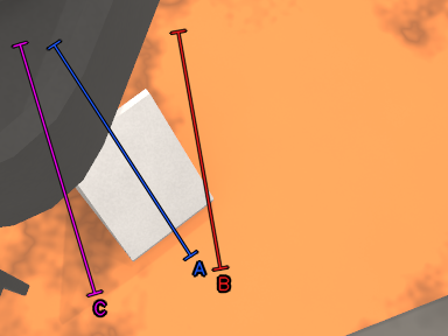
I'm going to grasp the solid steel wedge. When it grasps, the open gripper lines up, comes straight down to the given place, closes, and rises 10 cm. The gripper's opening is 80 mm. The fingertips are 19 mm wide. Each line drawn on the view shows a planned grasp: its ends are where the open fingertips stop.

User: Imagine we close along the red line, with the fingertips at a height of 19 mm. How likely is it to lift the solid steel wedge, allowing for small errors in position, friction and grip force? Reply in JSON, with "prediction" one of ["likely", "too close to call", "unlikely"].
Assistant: {"prediction": "unlikely"}
